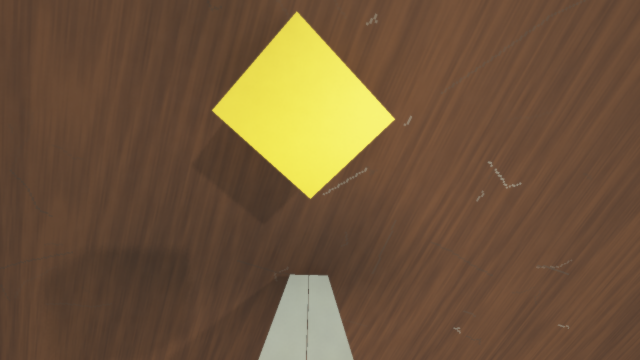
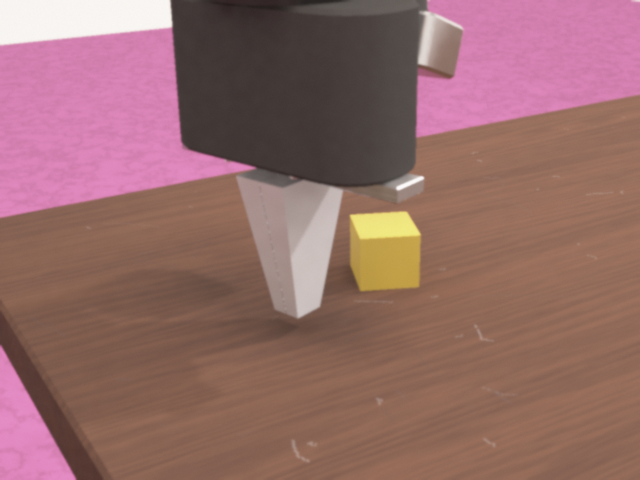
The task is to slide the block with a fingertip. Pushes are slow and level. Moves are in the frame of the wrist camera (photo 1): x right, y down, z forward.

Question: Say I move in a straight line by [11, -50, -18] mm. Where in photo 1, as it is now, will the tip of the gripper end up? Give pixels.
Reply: [343, 141]

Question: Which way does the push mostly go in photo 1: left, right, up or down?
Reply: up

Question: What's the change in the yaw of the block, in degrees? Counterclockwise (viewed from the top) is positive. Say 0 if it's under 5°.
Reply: 21
